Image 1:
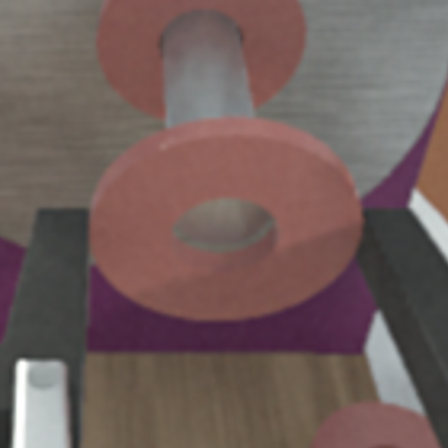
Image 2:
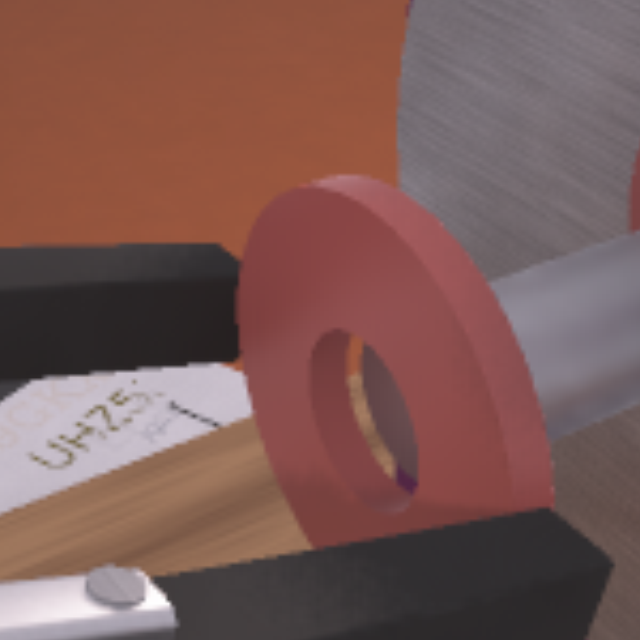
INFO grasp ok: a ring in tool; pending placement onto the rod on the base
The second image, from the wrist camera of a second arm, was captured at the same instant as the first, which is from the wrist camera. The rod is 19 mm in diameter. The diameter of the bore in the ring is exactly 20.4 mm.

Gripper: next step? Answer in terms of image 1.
It's lined up and straight, so push it straight on.
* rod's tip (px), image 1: (221, 211)
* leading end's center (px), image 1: (222, 217)
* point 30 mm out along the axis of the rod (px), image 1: (238, 343)
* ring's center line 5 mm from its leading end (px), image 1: (224, 236)
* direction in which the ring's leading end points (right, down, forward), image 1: [0.01, -0.63, 0.77]
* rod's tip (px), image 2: (411, 403)
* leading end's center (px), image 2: (400, 407)
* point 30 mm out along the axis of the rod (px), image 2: (163, 499)
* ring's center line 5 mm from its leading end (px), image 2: (361, 422)
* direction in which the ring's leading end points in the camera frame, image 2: [0.85, -0.32, 0.41]
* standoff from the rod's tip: 0.1 cm
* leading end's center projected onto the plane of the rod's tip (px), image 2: (411, 403)
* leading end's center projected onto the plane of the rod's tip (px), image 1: (221, 211)
